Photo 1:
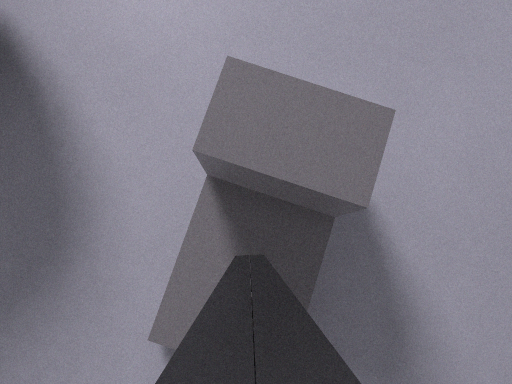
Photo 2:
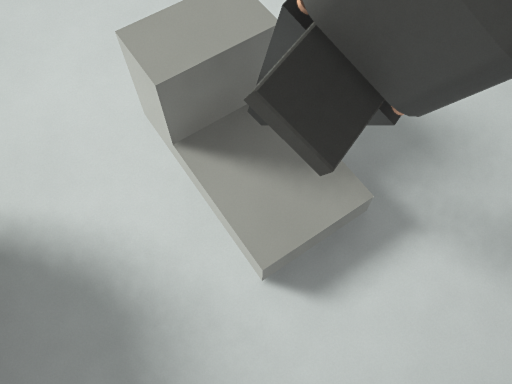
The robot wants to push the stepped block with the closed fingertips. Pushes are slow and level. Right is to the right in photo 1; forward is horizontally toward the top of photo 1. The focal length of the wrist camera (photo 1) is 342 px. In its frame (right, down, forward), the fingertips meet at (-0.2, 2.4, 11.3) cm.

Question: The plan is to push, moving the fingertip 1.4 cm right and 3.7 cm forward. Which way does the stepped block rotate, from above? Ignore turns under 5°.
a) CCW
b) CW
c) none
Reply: c

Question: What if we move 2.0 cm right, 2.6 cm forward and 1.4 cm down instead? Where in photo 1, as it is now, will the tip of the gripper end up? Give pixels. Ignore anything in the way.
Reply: (302, 191)

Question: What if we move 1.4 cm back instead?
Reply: (249, 308)

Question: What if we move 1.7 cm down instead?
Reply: (250, 260)

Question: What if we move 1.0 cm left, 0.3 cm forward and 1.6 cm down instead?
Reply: (223, 253)

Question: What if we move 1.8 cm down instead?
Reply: (249, 260)

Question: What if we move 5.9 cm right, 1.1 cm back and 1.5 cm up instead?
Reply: (456, 304)
